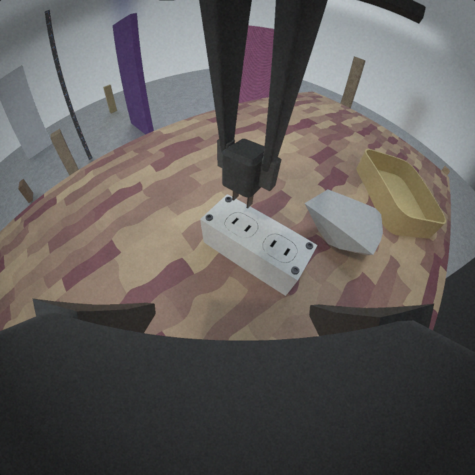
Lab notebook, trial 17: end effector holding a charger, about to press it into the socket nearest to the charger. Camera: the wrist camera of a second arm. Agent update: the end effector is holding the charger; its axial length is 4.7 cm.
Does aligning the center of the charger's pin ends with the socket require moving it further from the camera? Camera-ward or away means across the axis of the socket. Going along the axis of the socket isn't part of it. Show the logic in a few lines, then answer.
Tip at (242, 202), socket at (241, 224)
Gap along the axis ≈ 23.0 mm
Pushed straight in, it lands at (240, 221)
Its miss has a component of 3.2 px further from the camera
Scale that way ≈ 0.94 px/mm
Offset = 3.2 / 0.94 = 3.4 mm
Answer: no

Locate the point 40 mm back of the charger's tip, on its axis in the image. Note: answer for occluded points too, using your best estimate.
(246, 158)

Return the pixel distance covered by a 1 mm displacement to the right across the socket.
1.2

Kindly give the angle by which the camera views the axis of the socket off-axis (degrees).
38°

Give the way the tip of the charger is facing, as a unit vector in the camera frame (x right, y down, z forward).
[-0.05, 0.56, 0.83]

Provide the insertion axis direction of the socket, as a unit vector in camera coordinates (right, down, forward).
[-0.05, 0.56, 0.83]

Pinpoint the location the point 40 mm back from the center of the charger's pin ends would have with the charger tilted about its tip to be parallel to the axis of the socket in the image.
(246, 158)

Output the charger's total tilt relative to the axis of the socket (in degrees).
0°
